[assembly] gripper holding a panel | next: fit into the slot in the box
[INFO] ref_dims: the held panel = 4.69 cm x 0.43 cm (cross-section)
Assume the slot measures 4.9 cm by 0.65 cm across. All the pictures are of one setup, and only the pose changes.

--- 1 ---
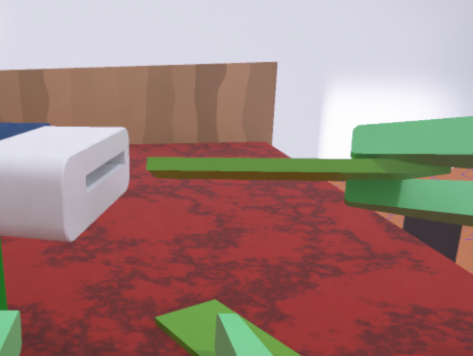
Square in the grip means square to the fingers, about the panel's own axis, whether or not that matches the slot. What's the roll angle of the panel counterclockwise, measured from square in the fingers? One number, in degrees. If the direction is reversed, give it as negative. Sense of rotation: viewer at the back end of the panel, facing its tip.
23
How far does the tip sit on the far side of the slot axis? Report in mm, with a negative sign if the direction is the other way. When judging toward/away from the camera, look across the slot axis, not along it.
-0.4
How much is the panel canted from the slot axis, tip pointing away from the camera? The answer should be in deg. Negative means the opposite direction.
-8
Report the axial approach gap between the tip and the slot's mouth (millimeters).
18.2 mm

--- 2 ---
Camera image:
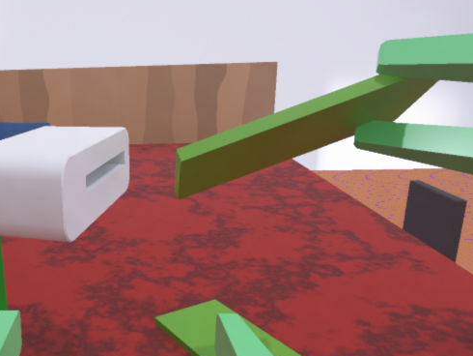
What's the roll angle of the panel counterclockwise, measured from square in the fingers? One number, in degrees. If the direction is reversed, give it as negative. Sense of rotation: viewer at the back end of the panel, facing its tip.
17
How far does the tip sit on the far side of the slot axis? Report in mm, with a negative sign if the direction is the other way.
-8.8
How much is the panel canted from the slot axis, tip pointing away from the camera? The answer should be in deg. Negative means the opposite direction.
-17
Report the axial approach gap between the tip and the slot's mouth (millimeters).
29.4 mm

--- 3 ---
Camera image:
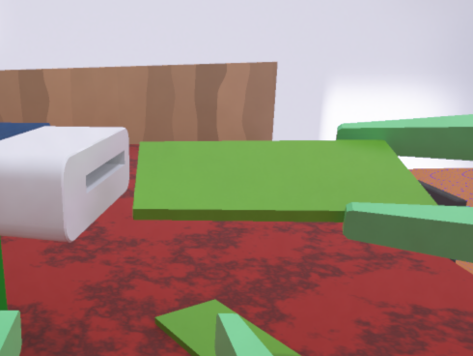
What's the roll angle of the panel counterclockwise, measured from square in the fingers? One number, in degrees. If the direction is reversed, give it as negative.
0
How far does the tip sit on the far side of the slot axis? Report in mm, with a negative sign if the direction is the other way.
-12.8
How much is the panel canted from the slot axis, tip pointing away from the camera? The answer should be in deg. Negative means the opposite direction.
-11
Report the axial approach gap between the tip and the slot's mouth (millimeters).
15.3 mm

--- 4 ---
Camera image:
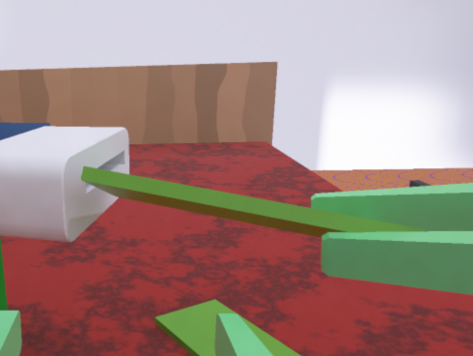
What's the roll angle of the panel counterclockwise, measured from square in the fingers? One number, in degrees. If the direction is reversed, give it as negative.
-22
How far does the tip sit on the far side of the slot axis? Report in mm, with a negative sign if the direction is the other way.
-23.1
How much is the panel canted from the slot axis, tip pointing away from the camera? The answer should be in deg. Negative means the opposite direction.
-2
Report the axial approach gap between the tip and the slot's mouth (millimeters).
5.5 mm

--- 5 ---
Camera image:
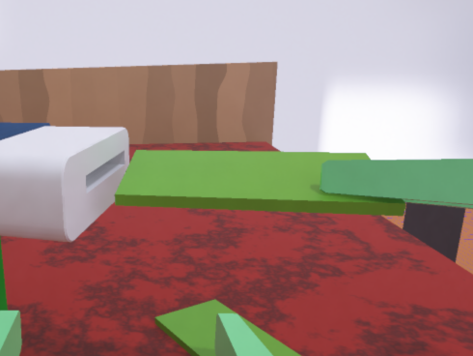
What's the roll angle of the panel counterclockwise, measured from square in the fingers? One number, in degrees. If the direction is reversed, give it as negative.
25
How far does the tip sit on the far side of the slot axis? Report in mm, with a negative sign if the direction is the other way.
1.9
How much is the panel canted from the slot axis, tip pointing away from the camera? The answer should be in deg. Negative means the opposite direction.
-5
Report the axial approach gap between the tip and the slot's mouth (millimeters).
7.4 mm

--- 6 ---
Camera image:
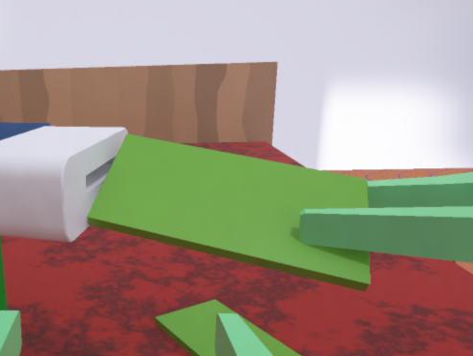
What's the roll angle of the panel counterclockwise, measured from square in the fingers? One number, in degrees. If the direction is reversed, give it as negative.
30
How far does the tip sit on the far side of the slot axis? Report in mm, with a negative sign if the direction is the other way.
-5.3
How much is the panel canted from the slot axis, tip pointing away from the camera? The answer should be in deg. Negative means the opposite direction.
-3
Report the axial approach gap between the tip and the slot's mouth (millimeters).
2.2 mm

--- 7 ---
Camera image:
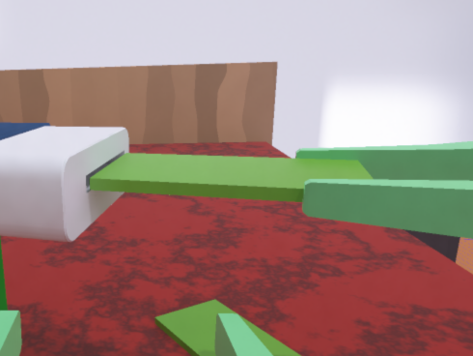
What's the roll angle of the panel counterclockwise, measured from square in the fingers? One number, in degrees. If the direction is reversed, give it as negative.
0
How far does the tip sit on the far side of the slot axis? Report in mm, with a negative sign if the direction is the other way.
0.0
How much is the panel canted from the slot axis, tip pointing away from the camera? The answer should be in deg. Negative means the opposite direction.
0
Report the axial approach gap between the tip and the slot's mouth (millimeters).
0.8 mm

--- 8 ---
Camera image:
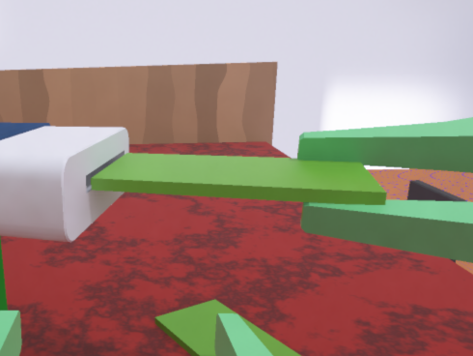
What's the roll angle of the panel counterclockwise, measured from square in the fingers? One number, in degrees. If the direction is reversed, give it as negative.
-19
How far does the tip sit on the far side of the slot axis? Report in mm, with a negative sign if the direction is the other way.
0.1
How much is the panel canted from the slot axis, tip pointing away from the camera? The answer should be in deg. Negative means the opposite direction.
0
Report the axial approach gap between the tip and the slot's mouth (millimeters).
1.2 mm
